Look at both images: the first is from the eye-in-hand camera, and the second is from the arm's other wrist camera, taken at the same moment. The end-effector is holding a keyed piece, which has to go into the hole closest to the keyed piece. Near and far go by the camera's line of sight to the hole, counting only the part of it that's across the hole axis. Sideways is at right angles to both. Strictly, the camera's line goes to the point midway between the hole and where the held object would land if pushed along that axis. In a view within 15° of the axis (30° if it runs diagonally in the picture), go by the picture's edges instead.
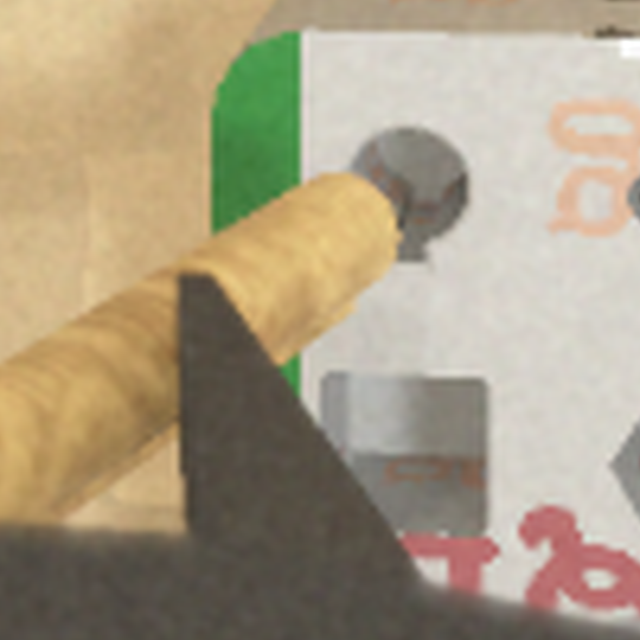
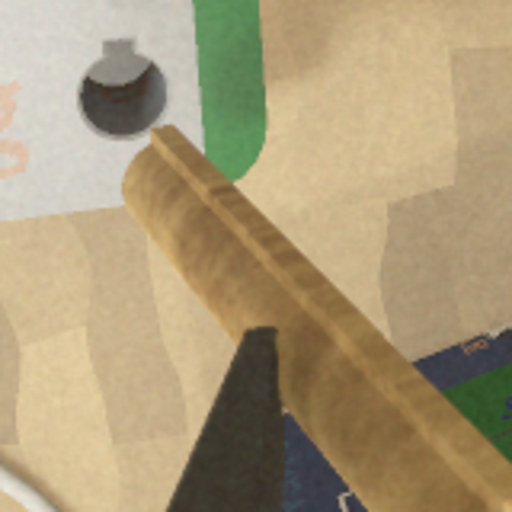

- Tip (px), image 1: (342, 231)
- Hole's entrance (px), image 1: (406, 188)
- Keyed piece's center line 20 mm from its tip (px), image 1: (227, 305)
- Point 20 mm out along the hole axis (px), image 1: (374, 268)
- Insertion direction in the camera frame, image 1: [0.21, -0.29, 0.93]
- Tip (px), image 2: (164, 181)
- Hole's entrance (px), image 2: (124, 95)
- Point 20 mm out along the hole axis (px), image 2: (138, 166)
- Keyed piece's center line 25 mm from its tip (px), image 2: (268, 297)
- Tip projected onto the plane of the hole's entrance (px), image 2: (148, 113)
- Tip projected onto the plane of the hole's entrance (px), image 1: (375, 158)

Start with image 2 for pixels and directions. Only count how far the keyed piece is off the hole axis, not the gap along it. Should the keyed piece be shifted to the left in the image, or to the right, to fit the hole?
It should be shifted to the left.

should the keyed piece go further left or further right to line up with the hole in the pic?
further left

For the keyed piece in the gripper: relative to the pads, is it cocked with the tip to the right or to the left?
Left

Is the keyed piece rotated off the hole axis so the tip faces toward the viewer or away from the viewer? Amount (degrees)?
4 deg toward

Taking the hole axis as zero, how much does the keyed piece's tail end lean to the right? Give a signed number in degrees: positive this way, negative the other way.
13

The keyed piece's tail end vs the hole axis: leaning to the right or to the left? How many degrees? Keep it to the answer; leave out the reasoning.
13 deg right

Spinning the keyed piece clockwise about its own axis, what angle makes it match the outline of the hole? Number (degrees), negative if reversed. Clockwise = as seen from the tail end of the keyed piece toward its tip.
0

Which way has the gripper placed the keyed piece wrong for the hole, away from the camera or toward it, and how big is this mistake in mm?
Away from the camera, 2.5 mm.

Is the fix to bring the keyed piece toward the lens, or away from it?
Toward the lens, 2.5 mm.

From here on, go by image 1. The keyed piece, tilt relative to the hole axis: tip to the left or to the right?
Right
